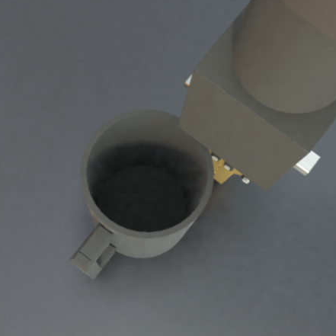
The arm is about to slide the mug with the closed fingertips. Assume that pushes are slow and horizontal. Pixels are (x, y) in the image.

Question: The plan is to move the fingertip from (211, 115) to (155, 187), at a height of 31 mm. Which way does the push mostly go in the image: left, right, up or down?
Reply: down

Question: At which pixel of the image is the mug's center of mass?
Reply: (137, 203)

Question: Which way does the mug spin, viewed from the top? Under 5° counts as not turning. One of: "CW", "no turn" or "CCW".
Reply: no turn
